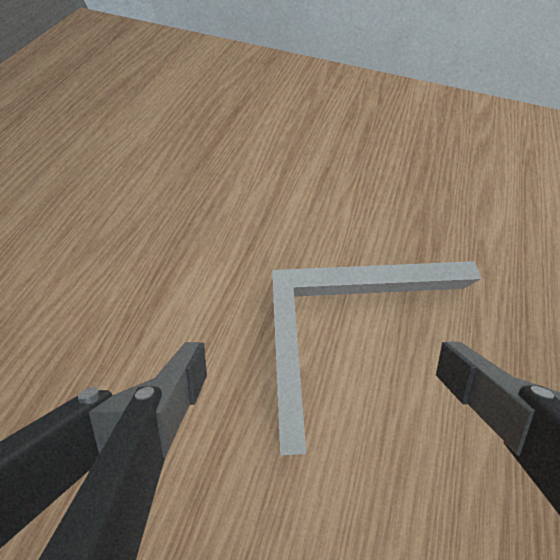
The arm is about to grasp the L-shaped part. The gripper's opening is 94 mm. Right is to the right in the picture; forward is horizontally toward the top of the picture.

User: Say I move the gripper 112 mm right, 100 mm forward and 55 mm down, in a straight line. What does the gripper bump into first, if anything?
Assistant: Nothing
